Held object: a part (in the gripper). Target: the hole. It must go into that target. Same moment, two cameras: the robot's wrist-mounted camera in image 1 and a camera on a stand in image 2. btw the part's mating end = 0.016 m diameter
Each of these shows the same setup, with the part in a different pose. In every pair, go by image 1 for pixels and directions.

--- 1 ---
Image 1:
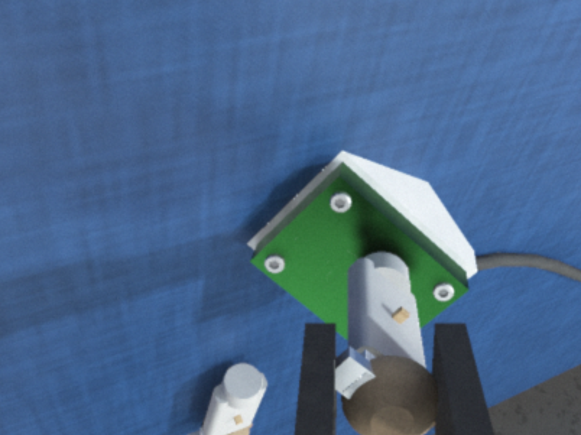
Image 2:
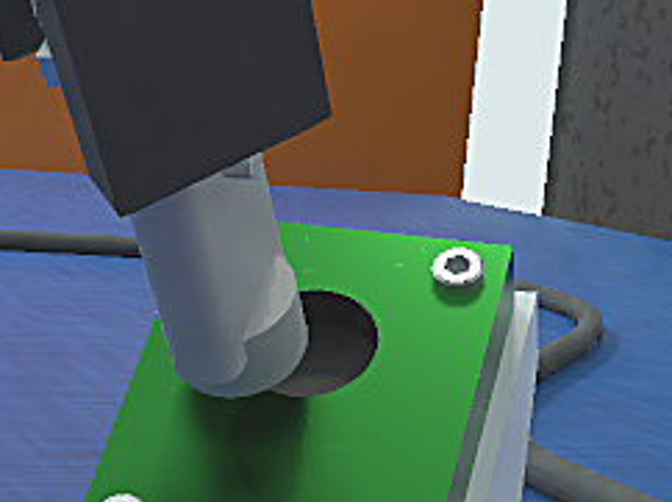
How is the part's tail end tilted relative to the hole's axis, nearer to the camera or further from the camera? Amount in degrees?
1° nearer
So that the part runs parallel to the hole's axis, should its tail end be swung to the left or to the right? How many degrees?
5° left
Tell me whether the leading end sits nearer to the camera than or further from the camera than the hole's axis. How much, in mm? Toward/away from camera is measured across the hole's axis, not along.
8.4 mm nearer

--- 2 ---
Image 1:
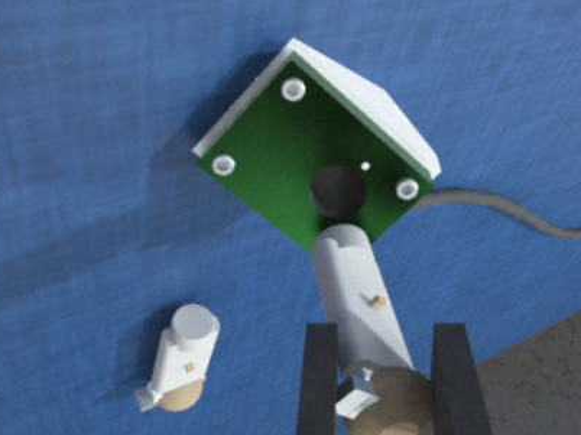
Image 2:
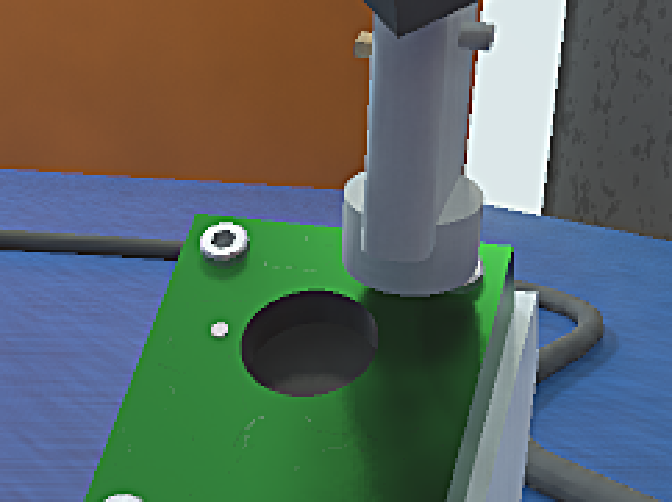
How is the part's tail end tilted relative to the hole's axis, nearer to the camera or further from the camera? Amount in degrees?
16° further
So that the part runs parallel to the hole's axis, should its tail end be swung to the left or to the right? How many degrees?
14° left
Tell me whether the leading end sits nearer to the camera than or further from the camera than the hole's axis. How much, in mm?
14.1 mm further
